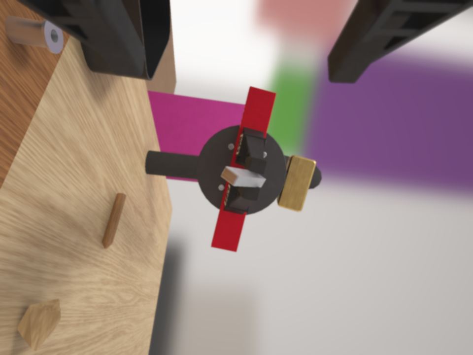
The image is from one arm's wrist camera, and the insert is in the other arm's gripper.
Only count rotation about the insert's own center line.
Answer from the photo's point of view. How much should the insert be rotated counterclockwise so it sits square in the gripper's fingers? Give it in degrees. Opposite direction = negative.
18
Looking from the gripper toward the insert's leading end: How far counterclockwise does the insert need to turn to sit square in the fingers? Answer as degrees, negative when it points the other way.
-18
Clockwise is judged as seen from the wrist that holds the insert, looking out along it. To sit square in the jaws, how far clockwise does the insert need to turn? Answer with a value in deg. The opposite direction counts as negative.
18
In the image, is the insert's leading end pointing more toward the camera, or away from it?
Toward
